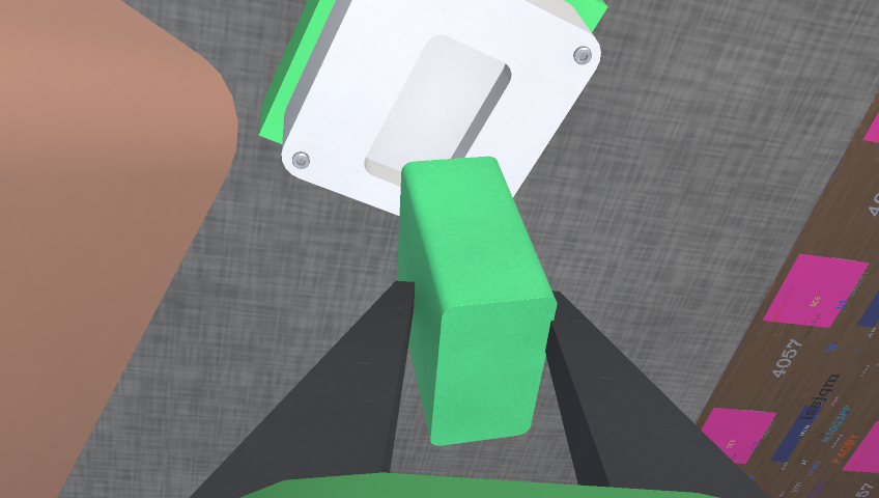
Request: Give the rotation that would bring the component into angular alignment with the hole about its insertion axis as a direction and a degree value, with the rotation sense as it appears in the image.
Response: clockwise 25.4 deg

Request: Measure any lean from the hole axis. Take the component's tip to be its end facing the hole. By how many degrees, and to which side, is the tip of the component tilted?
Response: 3.3° to the left

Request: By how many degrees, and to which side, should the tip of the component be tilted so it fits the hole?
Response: 3.3° to the right

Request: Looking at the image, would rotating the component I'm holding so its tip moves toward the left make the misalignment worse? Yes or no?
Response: Yes

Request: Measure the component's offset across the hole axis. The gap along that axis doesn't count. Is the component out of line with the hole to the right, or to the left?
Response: left

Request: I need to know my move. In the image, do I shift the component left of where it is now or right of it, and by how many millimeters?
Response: Right of it, 4.0 mm

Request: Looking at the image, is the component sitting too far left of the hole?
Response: Yes

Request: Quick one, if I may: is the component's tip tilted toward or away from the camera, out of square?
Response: Toward

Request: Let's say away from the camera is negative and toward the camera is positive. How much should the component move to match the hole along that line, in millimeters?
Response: +3.5 mm

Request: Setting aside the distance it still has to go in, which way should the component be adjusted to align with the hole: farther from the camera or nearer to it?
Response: Nearer

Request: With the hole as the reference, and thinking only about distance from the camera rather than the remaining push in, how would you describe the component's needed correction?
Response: Closer to the camera
